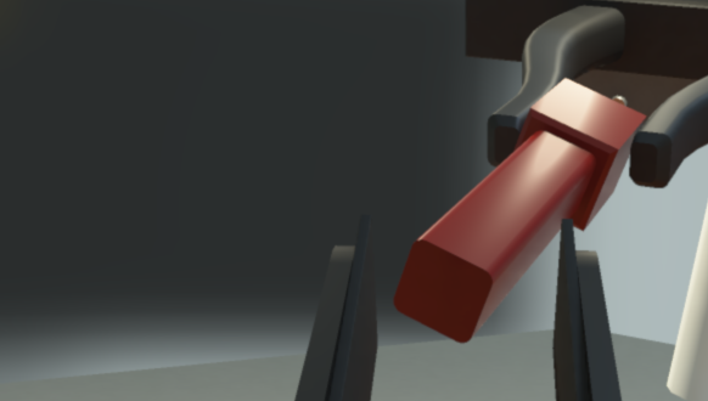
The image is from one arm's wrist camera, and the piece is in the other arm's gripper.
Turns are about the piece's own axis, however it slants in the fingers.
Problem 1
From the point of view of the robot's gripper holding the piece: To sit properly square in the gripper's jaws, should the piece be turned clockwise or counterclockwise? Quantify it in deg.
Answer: clockwise, 19°
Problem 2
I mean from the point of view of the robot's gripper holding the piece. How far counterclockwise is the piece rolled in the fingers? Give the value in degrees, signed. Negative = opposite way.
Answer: +19
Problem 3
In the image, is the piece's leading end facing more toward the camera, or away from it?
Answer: toward
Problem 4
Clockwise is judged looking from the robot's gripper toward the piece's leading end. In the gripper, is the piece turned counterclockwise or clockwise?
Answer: counterclockwise
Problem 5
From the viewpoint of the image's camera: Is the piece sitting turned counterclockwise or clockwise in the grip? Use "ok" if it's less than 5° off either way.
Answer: clockwise
